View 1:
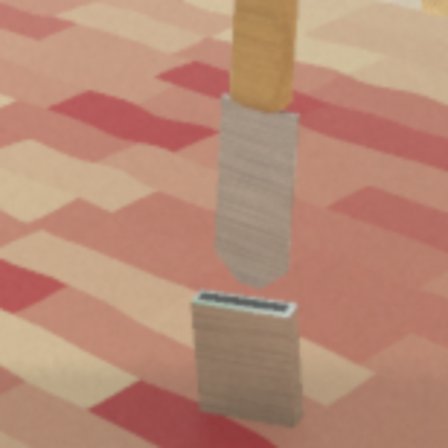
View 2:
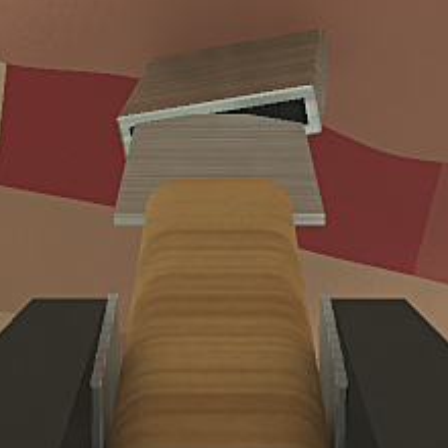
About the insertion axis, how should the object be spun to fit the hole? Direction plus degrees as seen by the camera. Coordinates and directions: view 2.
CCW 11°
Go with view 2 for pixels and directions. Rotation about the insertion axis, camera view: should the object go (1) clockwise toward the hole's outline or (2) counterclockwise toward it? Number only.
2
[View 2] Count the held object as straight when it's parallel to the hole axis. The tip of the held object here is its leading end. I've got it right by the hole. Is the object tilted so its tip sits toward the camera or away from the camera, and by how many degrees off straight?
Tip away from the camera, 5°
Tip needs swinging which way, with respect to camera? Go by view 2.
Toward the camera.
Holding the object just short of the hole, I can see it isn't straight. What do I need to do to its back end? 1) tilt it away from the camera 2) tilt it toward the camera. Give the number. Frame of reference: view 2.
1
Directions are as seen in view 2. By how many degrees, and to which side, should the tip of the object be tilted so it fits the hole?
4° to the right
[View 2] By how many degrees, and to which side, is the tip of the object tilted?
4° to the left
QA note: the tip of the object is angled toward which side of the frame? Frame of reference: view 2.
Left
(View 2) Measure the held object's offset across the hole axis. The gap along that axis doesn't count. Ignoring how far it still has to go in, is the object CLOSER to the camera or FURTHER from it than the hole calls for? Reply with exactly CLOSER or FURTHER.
CLOSER
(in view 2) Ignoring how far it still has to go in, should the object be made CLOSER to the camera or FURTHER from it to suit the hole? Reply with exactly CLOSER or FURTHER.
FURTHER
